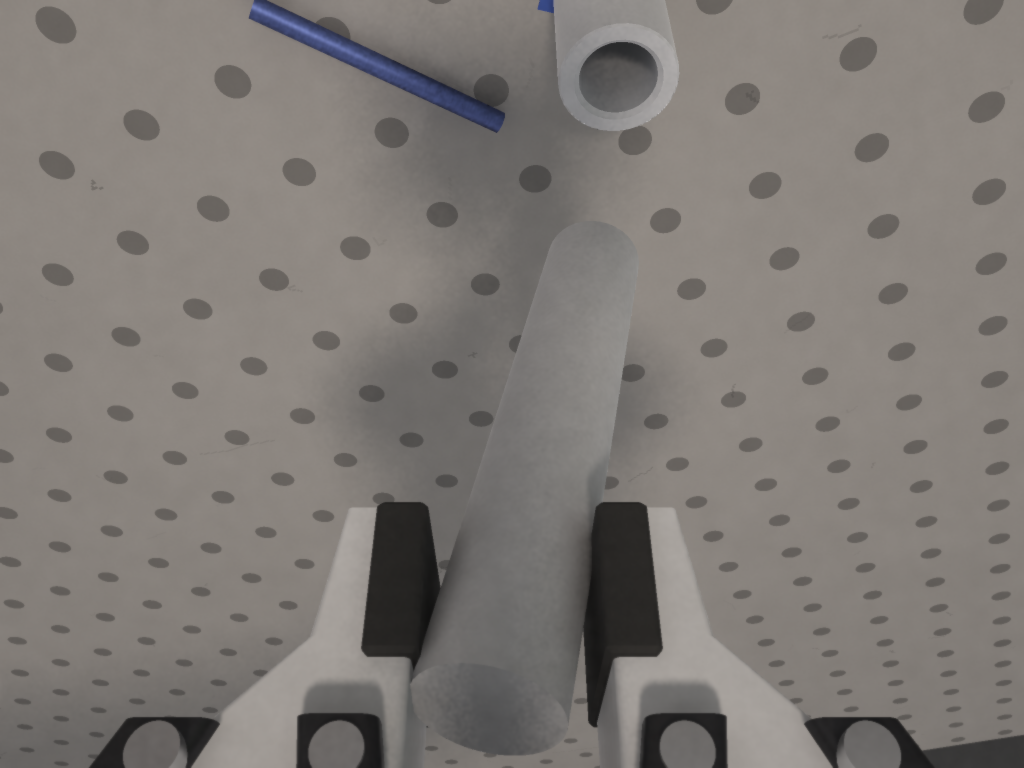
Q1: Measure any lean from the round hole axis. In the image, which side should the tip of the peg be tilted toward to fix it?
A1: Left
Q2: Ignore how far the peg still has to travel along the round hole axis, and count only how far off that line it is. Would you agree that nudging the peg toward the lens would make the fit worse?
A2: No
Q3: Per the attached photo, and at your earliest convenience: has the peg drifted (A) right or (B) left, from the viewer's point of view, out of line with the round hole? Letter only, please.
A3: B
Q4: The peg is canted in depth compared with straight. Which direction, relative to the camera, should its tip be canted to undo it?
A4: Toward the camera
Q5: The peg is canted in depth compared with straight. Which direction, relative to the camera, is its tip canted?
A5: Away from the camera
